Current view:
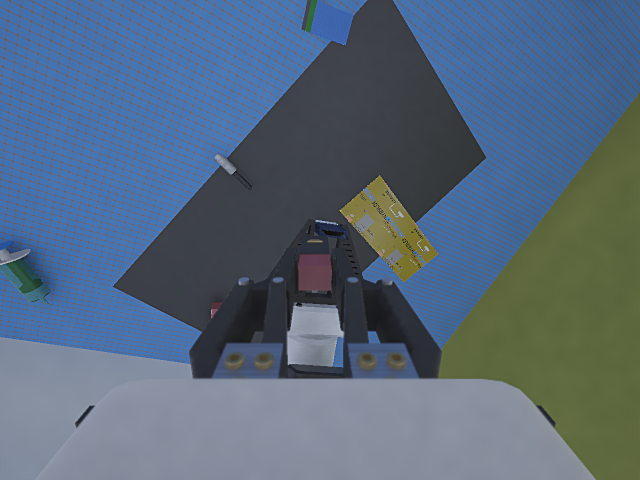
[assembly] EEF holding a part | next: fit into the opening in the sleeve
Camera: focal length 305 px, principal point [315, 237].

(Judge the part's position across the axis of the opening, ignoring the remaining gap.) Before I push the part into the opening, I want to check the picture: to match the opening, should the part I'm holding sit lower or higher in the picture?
higher
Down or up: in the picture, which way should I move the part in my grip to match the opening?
up
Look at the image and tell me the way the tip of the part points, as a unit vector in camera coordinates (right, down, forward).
[0.00, -0.31, 0.95]
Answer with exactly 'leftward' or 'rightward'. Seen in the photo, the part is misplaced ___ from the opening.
leftward
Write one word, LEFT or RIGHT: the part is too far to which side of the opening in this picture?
LEFT
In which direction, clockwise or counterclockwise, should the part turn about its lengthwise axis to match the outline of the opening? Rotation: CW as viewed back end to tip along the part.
clockwise
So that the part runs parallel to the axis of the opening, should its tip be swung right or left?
left
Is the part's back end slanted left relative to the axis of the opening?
yes
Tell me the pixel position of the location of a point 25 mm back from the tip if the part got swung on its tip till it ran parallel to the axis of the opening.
[323, 247]
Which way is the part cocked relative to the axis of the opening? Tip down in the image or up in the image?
up
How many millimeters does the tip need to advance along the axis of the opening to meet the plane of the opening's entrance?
2.1 mm
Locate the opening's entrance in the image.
[333, 233]
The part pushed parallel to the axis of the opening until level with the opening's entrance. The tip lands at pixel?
[314, 236]
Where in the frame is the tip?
[314, 237]
